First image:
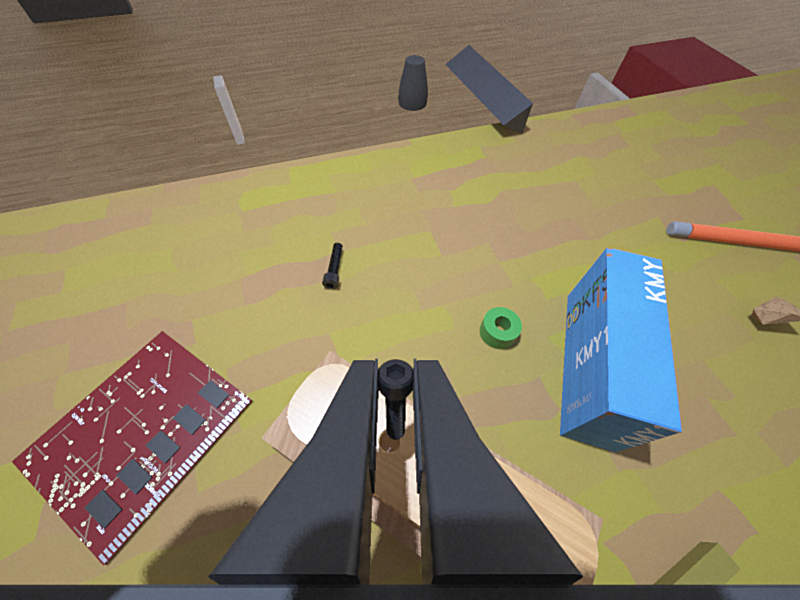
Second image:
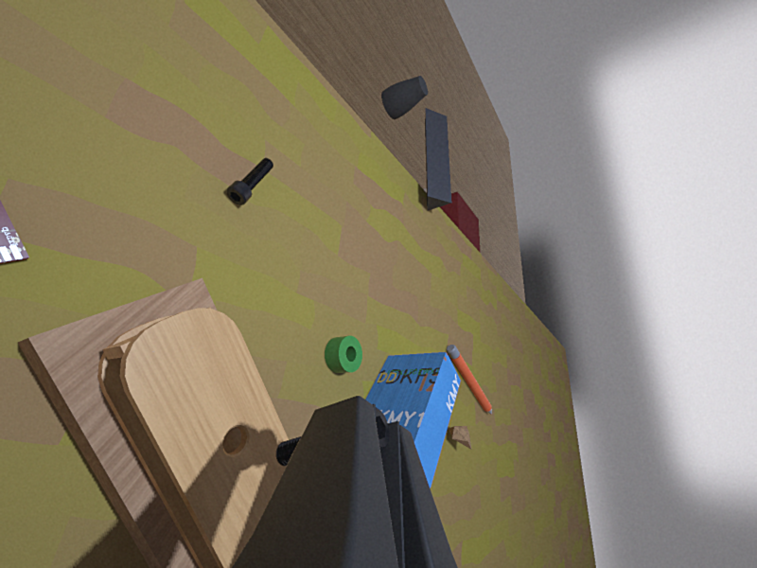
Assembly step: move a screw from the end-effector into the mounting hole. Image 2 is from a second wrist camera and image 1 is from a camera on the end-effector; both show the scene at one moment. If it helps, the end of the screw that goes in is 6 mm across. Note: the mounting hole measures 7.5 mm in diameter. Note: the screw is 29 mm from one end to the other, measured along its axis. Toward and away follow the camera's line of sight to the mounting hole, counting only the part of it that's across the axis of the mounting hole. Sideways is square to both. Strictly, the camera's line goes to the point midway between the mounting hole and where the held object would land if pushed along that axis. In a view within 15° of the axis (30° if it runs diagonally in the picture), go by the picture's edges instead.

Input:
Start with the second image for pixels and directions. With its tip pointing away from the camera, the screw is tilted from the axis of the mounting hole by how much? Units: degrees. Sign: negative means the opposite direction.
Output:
-2
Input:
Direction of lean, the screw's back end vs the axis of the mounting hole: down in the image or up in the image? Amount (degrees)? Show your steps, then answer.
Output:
Tip at (283, 453)
20 mm back along its center line: (345, 436)
If it were straight, that would be at (341, 464)
The difference has a component of 28.1 px up in the image
At about 4.9 px/mm, that's 28.1 / 4.9 = 5.7 mm
Its back end leans asin(5.7 / 20) = 17° that way, so its tip points down in the image
So: Up, 17°
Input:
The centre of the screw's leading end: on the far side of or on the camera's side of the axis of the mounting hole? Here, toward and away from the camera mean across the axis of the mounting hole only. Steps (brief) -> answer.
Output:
Tip at (283, 453), mounting hole at (236, 440)
Gap along the axis ≈ 20.1 mm
Pushed straight in, it lands at (239, 445)
Its miss has a component of 4.6 px away from the camera
Scale that way ≈ 2.99 px/mm
Offset = 4.6 / 2.99 = 1.5 mm
So: Far side
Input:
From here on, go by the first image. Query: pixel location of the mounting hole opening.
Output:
(389, 441)
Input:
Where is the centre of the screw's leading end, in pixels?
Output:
(395, 431)
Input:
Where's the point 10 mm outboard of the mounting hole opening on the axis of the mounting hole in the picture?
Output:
(390, 435)
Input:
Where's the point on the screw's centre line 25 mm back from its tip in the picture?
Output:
(395, 382)
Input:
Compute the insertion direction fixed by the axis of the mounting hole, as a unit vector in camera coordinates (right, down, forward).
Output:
[-0.02, 0.52, 0.85]
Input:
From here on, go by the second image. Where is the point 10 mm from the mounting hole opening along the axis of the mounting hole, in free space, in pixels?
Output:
(256, 444)
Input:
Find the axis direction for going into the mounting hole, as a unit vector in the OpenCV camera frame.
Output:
[-0.80, 0.17, 0.58]
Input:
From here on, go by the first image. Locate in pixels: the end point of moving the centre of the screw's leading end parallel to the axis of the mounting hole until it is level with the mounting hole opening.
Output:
(394, 443)
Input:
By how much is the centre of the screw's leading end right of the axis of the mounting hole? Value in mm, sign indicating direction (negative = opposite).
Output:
1.7
